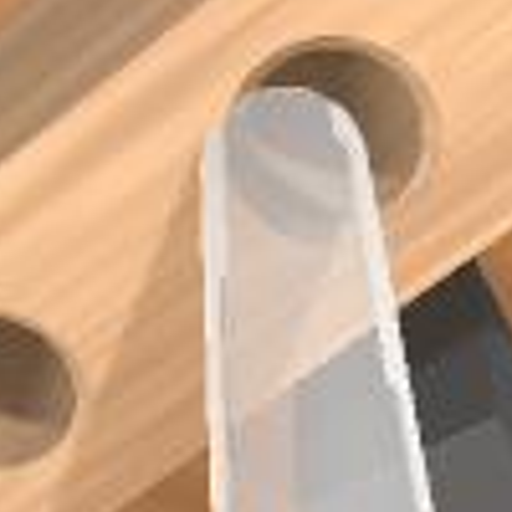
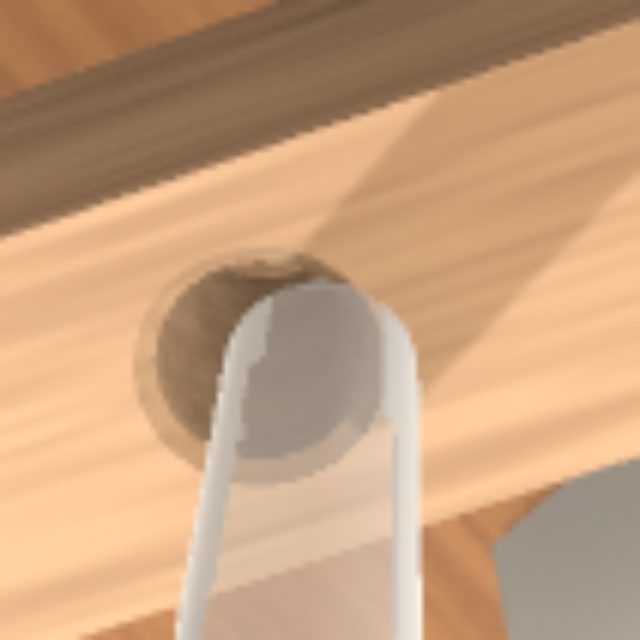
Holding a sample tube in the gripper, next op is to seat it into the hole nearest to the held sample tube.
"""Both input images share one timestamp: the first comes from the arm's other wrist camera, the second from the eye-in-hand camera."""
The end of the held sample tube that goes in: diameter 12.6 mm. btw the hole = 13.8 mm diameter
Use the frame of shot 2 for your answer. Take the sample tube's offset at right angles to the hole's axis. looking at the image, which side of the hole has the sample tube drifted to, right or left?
right
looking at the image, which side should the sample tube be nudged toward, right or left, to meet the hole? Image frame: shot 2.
left
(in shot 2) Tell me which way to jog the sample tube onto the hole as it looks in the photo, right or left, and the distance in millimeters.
Left, 4.0 millimeters
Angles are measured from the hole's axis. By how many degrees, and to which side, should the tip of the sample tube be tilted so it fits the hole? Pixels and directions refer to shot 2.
2° to the left
